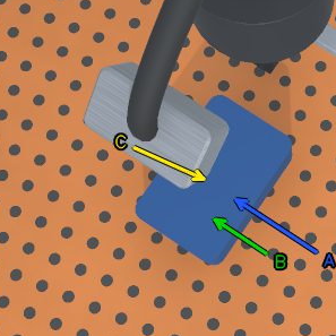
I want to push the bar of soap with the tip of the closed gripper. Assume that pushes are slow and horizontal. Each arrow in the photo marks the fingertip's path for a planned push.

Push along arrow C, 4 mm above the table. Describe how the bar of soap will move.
It slides along with almost no turn.
